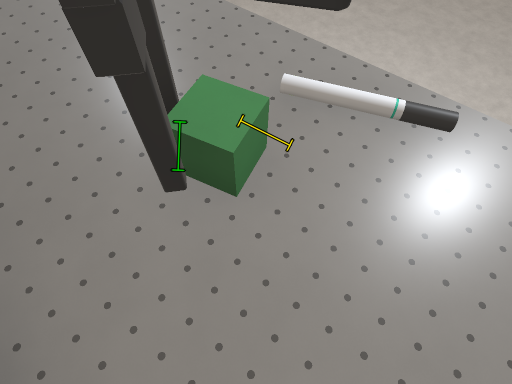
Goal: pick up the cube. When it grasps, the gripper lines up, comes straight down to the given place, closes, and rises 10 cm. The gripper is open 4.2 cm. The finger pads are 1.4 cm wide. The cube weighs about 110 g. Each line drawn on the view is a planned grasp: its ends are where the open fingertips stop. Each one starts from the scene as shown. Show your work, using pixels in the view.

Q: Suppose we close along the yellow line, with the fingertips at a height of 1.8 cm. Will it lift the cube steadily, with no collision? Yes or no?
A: Open fingertips: [240, 120] and [289, 145]
Way in: a finger hits the cube at [222, 85].
Answer: No

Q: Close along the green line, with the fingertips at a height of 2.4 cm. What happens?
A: Open fingertips: [180, 121] and [178, 170]
Way in: clear.
The fingers overlap it by 2.6 cm from their tips.
They meet a corner or a slope.
That's too steep for friction to hold.
Answer: It slips out as the fingers close.
